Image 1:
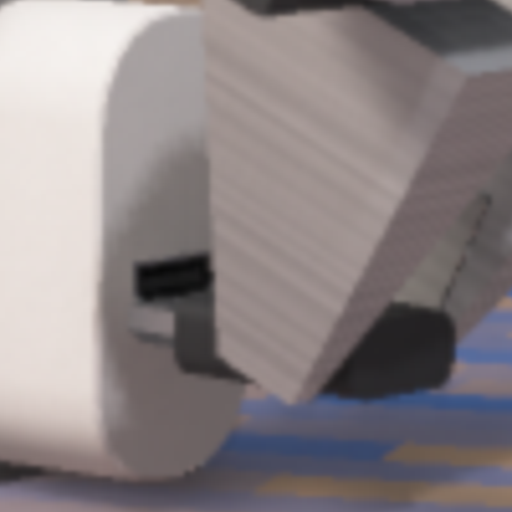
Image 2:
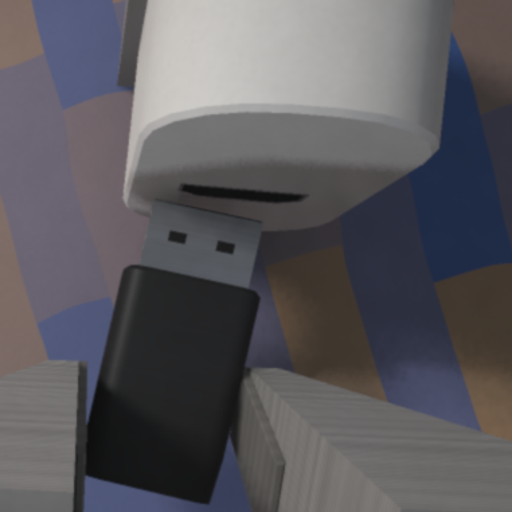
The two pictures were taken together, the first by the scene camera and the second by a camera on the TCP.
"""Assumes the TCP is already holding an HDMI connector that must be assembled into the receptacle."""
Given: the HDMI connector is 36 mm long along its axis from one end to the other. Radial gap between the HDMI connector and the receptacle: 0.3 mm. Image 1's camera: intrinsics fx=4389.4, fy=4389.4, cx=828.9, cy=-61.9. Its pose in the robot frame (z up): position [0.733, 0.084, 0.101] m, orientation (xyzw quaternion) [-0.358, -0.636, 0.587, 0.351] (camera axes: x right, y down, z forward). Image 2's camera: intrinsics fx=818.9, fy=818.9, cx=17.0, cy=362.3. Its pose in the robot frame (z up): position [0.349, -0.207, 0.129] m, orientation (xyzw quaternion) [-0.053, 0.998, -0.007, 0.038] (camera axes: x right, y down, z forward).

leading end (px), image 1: [169, 317]
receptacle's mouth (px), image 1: [175, 280]
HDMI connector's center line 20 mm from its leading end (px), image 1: [296, 337]
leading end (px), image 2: [206, 213]
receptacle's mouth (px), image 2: [240, 194]
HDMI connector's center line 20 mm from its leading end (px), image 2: [171, 363]
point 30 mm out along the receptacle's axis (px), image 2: [215, 433]
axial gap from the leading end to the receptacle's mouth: 2 mm
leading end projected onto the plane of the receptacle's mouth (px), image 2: [207, 198]
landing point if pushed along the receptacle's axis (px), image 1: [156, 315]
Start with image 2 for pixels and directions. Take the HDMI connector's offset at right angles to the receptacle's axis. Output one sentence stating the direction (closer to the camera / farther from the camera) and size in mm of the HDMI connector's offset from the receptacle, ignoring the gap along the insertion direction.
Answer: The HDMI connector is 3 mm farther from the camera.
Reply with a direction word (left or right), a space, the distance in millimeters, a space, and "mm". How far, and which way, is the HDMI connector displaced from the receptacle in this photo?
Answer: left 4 mm
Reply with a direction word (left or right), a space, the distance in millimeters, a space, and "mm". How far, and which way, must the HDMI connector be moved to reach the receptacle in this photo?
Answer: right 4 mm
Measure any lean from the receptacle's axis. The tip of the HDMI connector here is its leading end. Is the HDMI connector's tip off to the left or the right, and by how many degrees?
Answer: The right, 7°
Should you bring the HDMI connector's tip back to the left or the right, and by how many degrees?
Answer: The left, 7°
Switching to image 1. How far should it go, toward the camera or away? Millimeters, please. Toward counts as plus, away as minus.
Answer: -3 mm
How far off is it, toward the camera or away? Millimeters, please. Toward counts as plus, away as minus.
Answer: +3 mm
